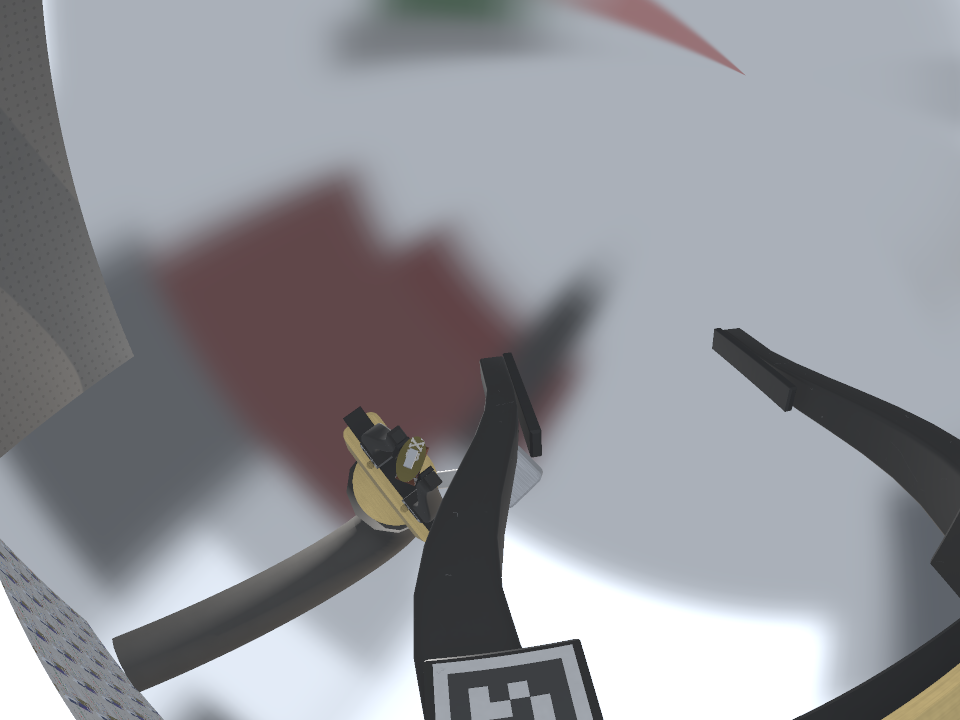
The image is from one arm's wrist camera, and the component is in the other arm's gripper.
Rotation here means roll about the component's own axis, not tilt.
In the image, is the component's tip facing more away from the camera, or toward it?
toward
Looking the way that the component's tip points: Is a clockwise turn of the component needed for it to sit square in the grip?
no
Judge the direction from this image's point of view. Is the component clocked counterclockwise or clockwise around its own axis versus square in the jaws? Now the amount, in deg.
31° counterclockwise
